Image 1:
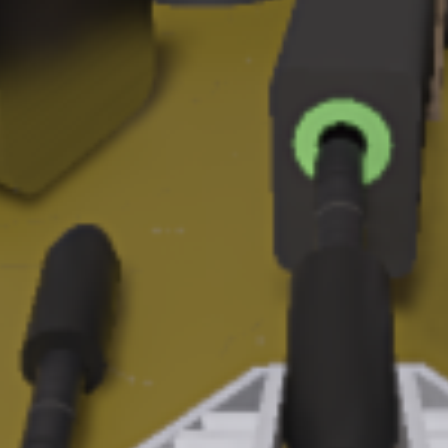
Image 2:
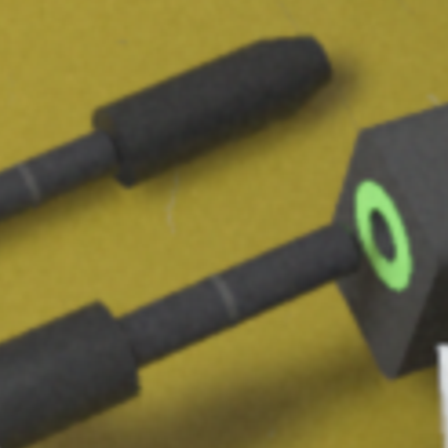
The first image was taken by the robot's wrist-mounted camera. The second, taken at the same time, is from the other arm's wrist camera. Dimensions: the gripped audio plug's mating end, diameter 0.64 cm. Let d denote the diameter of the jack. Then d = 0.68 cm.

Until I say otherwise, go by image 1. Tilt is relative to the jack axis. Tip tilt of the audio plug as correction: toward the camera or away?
As correction, the tip should be tilted 2° away from the camera.
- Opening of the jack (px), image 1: (342, 145)
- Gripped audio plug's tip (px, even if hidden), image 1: (339, 157)
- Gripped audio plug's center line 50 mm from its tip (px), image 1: (340, 399)
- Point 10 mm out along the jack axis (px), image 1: (336, 180)
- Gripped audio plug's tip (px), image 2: (351, 243)
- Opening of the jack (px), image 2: (382, 235)
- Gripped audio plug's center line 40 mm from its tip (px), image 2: (34, 385)
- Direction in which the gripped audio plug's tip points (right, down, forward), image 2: [0.89, -0.34, 0.31]
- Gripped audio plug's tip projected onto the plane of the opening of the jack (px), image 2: (382, 233)
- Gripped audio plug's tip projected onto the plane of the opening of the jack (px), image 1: (341, 143)
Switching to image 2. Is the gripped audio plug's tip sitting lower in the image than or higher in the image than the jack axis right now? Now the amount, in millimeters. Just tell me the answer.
0 mm
